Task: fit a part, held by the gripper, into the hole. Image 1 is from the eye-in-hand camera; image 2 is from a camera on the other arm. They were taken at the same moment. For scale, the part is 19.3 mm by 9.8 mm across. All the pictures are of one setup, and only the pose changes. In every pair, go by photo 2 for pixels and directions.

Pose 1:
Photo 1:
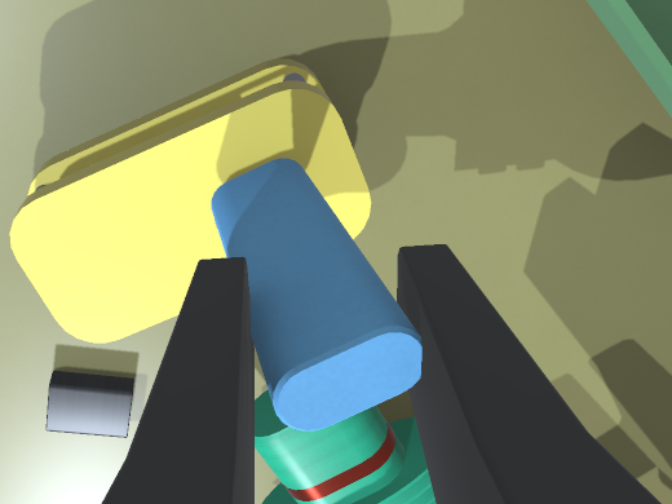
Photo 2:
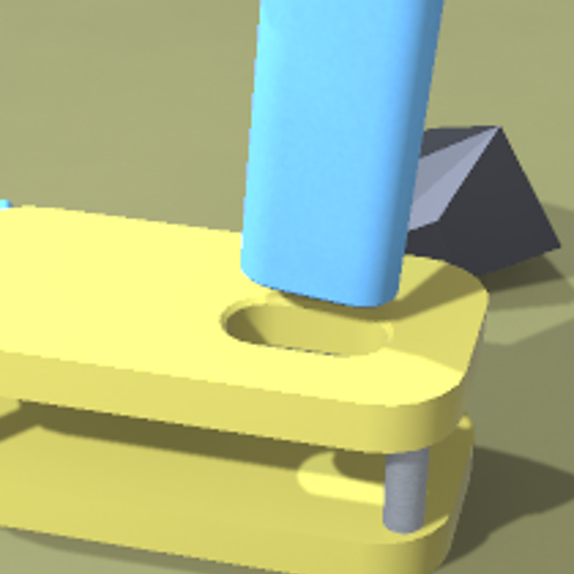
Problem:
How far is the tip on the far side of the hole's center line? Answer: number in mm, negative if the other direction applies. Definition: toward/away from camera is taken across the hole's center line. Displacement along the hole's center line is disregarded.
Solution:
+5

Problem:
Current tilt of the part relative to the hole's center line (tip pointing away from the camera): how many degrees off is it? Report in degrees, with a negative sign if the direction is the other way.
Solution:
+1

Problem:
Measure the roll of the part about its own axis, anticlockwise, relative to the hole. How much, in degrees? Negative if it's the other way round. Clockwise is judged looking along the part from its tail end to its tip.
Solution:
0

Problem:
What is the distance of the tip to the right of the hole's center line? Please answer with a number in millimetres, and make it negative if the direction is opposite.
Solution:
+1

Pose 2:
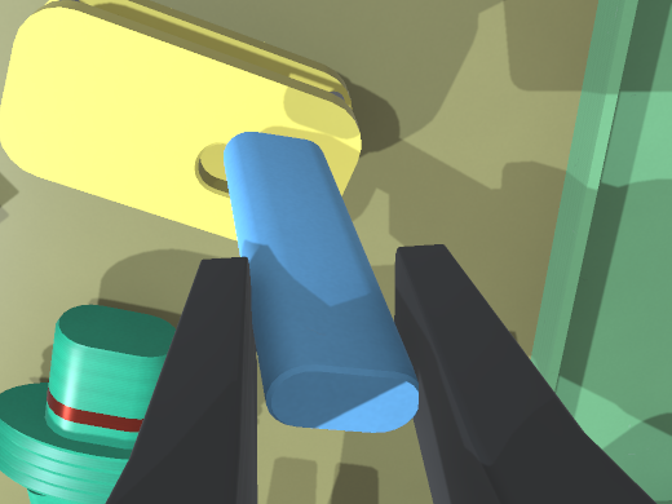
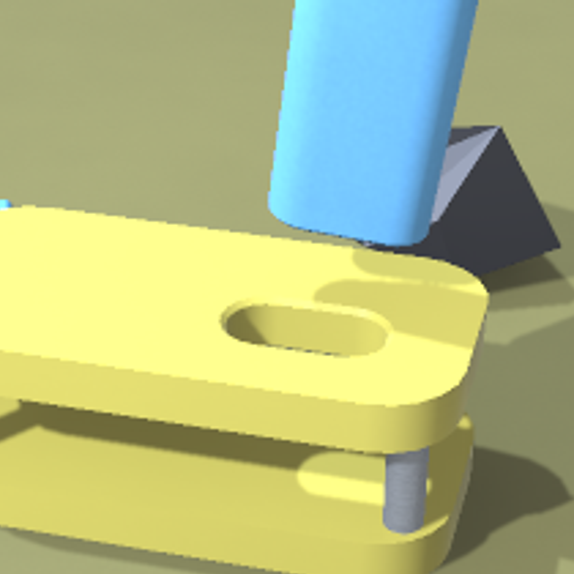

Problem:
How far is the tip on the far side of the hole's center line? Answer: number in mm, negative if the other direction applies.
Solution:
+8

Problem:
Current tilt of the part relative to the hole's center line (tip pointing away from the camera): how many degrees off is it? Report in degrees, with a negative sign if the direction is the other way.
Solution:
+2

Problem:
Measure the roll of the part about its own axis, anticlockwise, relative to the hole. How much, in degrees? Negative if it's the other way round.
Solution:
+8

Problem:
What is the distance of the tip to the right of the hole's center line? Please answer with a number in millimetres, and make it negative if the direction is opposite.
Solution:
+5

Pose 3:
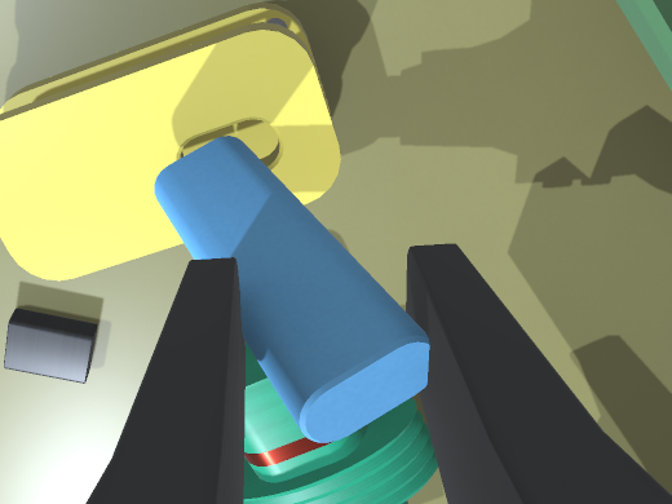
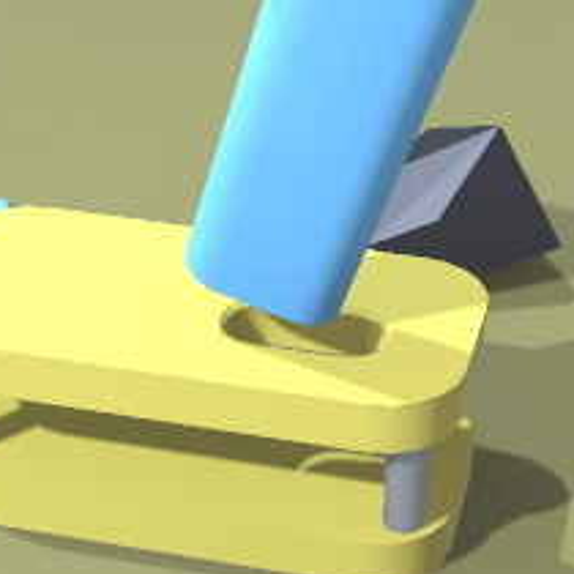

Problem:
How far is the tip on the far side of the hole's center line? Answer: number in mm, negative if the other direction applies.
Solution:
+1

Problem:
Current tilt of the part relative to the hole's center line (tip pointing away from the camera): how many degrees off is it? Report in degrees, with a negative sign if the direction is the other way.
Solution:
+15

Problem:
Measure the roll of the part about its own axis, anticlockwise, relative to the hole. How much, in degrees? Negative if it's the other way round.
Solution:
+4

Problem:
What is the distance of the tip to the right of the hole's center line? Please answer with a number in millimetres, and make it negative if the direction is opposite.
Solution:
-5

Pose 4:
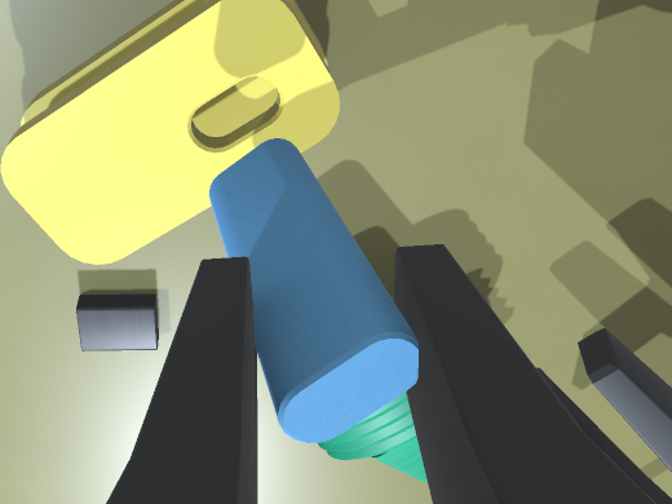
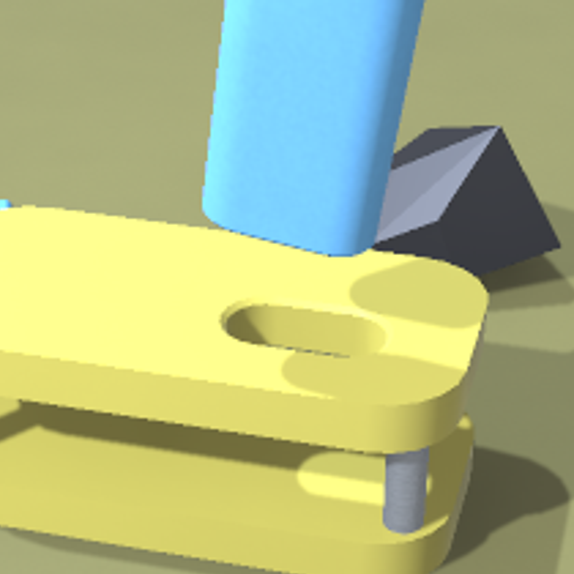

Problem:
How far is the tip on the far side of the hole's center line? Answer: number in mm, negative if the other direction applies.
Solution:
-6

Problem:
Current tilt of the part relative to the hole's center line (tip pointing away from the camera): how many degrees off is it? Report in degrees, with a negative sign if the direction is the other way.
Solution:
+3

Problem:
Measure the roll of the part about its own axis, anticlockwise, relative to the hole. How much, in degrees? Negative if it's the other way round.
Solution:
+2

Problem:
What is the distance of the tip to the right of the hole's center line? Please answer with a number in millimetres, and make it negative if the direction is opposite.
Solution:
-2

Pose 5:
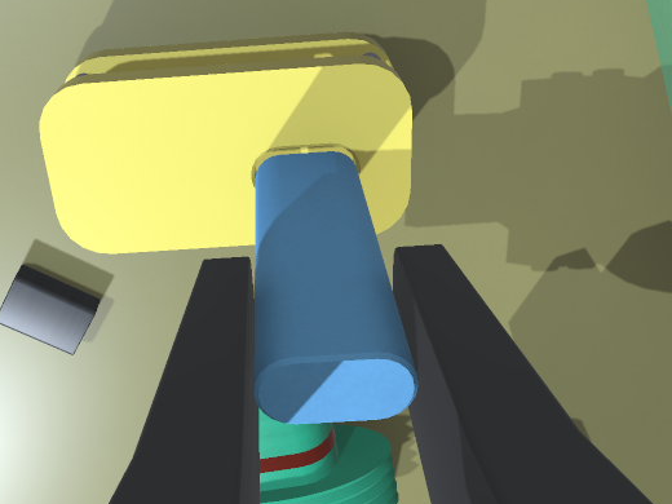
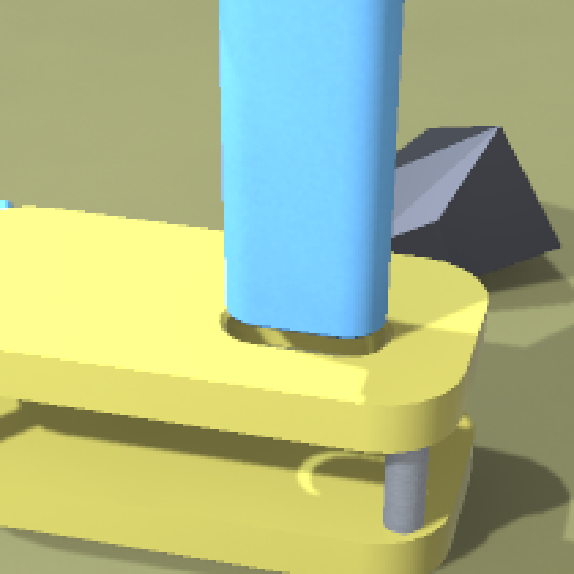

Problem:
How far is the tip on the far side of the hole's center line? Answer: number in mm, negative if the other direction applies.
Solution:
0

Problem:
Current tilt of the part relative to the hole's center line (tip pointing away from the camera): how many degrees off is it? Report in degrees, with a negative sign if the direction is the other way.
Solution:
0

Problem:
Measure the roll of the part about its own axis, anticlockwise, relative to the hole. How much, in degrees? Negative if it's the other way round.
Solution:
0

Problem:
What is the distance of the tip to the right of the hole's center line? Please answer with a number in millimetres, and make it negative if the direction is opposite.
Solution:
0

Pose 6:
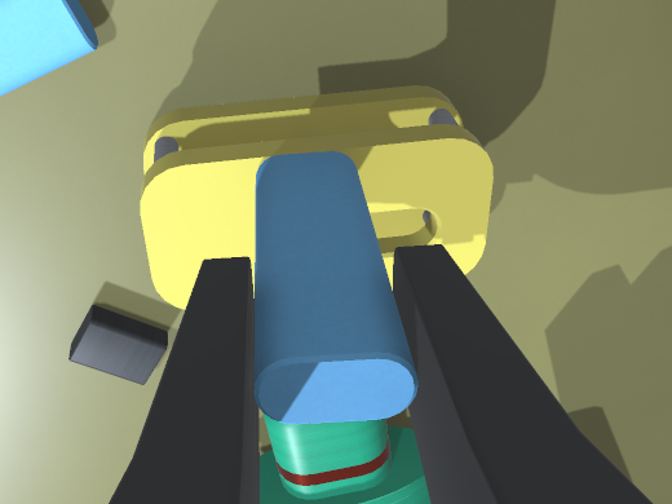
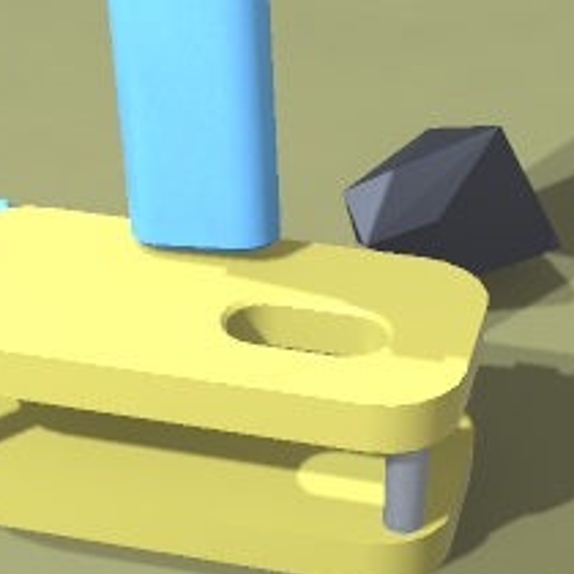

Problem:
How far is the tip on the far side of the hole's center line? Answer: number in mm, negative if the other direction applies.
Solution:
+20

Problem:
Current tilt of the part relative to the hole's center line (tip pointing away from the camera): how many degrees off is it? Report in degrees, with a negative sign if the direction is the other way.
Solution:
-8

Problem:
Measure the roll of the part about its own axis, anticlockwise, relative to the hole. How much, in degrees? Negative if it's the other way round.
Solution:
0

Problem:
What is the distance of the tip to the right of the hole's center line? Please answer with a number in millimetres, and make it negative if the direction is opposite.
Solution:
-12
